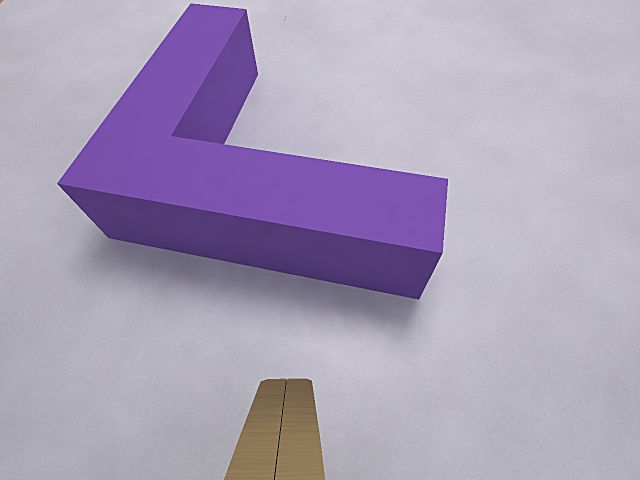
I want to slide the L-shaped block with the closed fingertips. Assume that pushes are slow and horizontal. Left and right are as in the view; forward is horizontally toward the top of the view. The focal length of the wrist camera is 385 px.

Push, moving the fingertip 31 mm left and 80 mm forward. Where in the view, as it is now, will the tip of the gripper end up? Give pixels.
(210, 150)

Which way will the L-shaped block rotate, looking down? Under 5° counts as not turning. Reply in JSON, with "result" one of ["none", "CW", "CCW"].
{"result": "none"}

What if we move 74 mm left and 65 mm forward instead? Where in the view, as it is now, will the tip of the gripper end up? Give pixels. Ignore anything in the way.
(76, 186)

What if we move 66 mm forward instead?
(296, 180)

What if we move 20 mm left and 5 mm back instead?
(202, 412)
